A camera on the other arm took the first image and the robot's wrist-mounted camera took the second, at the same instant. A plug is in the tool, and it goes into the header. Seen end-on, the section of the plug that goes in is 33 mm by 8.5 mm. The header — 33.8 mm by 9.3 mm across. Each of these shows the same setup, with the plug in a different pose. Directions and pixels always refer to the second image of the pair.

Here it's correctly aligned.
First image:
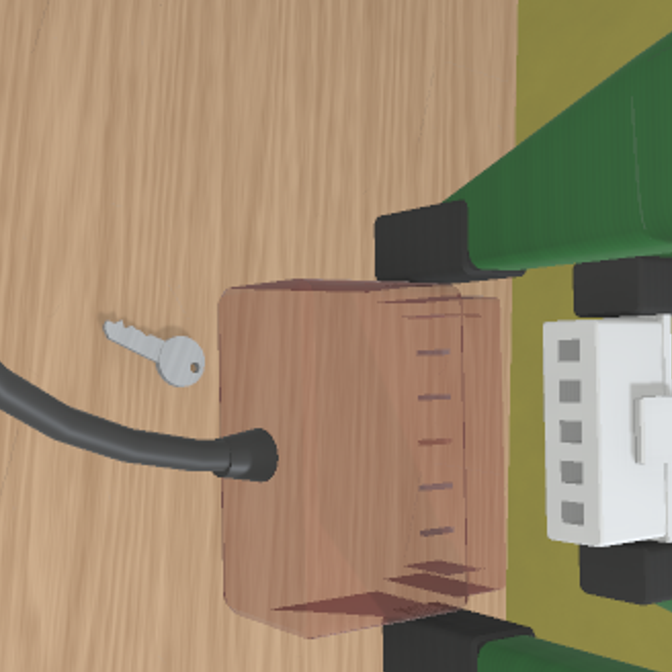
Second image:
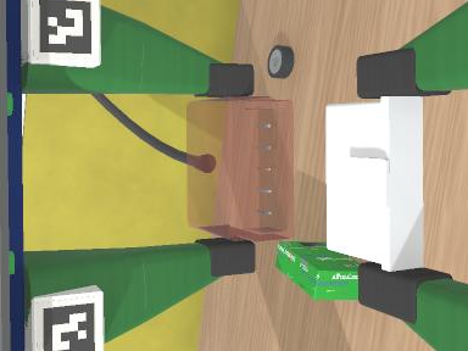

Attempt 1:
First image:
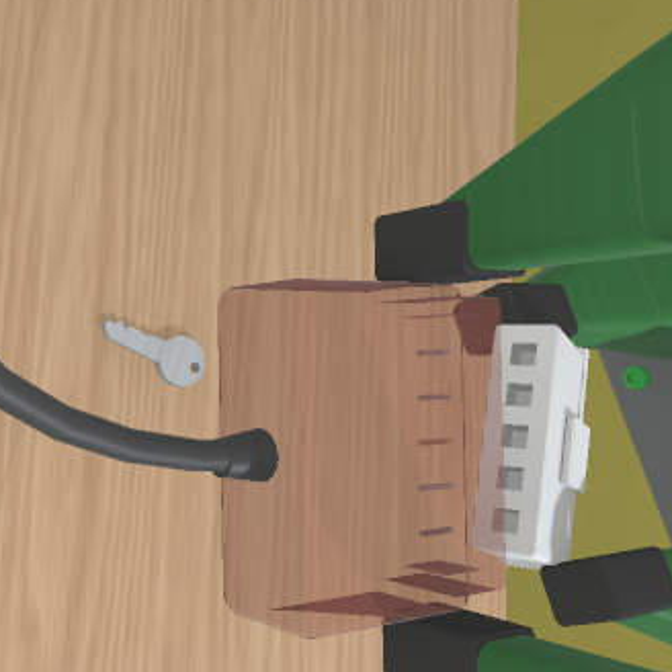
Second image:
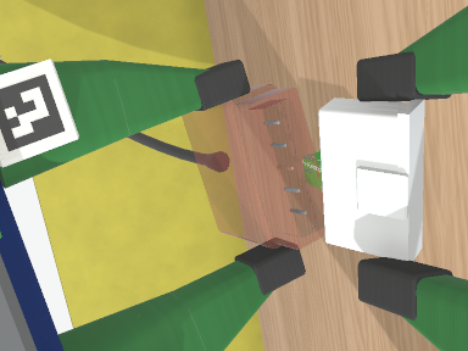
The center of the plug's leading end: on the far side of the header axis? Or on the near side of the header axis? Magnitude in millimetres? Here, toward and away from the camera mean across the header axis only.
Near side, 0.2 mm
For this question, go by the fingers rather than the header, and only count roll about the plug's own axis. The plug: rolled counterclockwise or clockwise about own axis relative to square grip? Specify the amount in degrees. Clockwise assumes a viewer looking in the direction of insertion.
Counterclockwise, 21°
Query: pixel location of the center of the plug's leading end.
[329, 172]

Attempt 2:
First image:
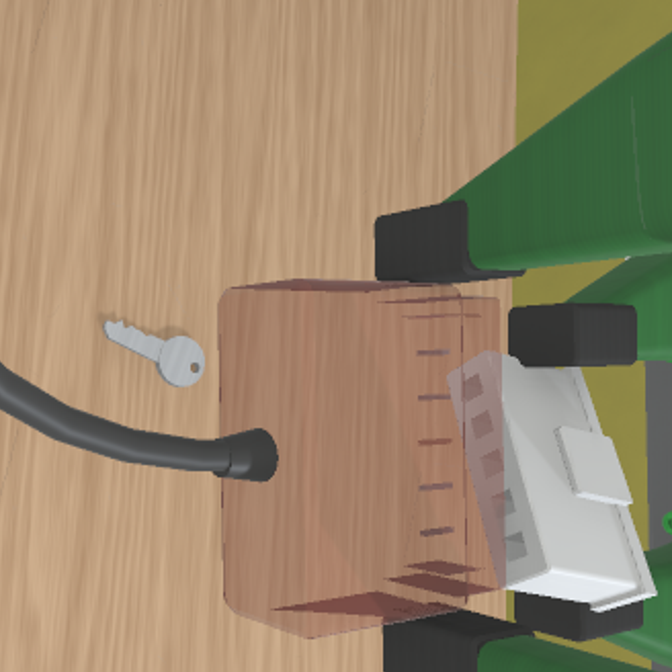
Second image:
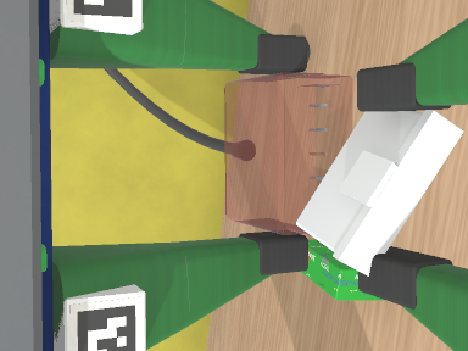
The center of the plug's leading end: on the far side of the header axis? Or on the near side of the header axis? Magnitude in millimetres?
Near side, 0.7 mm
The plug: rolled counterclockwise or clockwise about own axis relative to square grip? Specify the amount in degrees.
Clockwise, 28°
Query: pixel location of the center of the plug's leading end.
[345, 170]

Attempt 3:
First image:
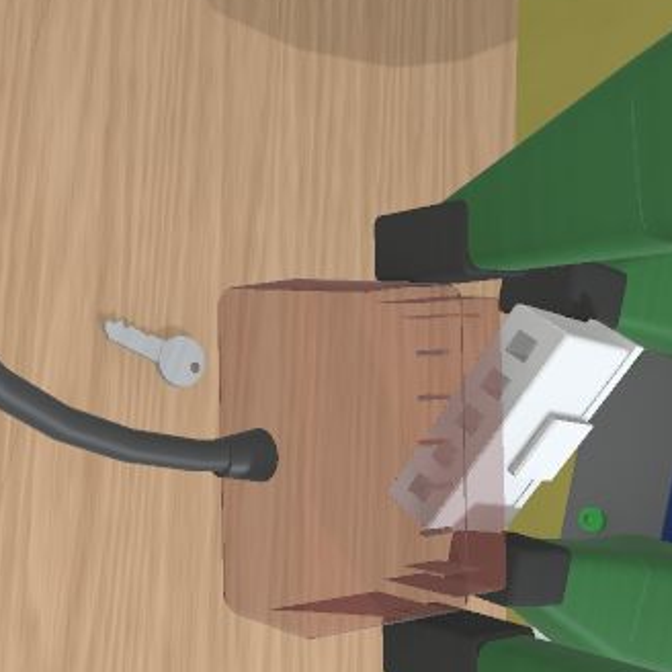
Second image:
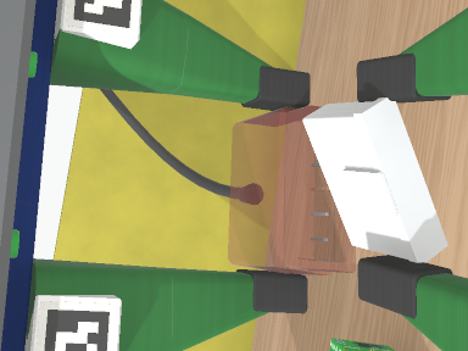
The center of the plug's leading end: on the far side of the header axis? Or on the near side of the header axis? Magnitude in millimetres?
Far side, 0.6 mm
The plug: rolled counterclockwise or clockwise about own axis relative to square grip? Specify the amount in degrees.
Counterclockwise, 26°
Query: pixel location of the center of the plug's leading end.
[340, 175]

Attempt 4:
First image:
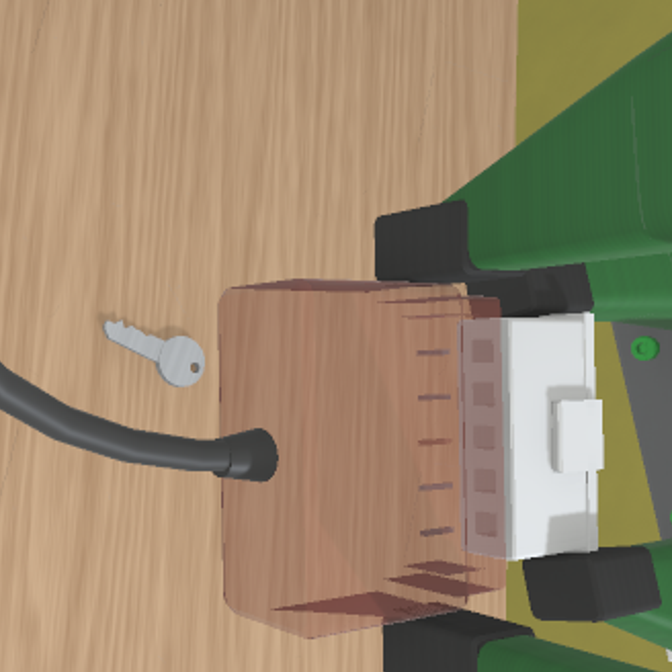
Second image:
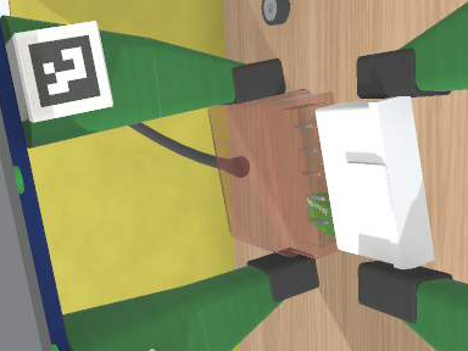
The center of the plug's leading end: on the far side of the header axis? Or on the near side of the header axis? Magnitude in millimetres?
Near side, 0.1 mm
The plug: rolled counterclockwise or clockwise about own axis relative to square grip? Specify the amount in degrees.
Counterclockwise, 11°
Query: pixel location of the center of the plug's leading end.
[339, 176]
